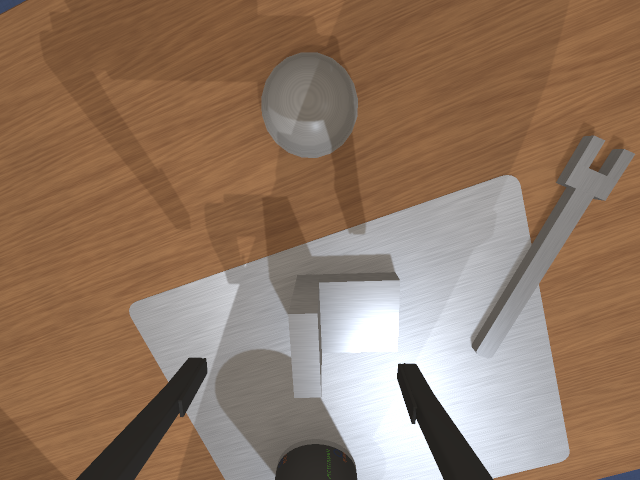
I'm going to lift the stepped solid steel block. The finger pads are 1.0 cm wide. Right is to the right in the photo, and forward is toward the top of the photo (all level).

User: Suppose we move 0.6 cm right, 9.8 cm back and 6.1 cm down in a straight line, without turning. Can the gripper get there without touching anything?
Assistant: Yes.
